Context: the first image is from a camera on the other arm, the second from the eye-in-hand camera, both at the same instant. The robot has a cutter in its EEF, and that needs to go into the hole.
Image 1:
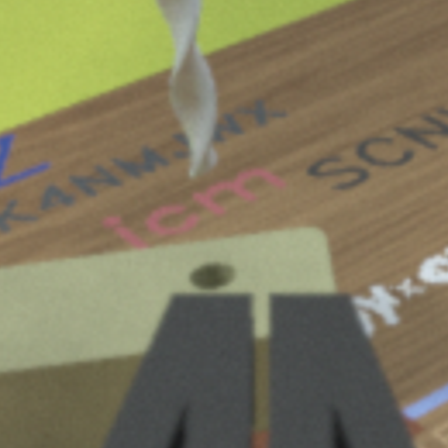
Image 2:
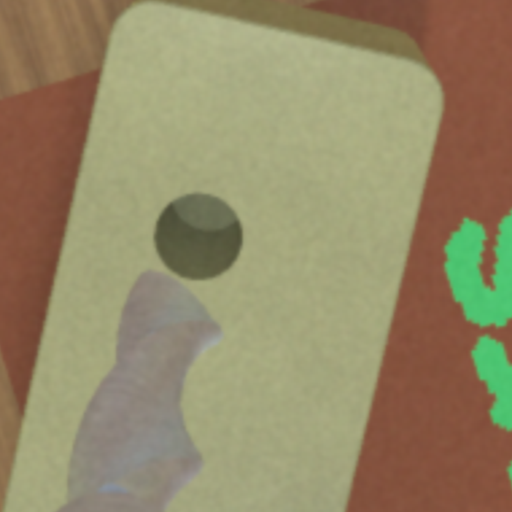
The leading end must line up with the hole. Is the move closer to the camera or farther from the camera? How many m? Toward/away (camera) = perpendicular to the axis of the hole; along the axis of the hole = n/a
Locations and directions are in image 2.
0.002 m farther
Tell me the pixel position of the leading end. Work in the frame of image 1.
[203, 166]
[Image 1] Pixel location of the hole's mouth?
[212, 276]
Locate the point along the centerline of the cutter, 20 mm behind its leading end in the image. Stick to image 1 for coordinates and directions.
[190, 76]
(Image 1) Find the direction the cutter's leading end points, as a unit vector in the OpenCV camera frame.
[0.11, 0.90, 0.43]
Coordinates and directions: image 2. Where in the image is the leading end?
[176, 308]
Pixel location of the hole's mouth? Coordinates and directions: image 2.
[198, 236]
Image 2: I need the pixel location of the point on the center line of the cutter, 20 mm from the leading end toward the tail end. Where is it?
[151, 407]
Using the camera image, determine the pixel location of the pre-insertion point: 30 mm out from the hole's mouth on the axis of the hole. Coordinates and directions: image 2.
[171, 344]
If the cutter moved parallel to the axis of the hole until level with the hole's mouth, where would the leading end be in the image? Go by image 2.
[198, 222]
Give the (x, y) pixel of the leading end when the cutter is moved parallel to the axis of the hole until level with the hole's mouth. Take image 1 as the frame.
[220, 274]
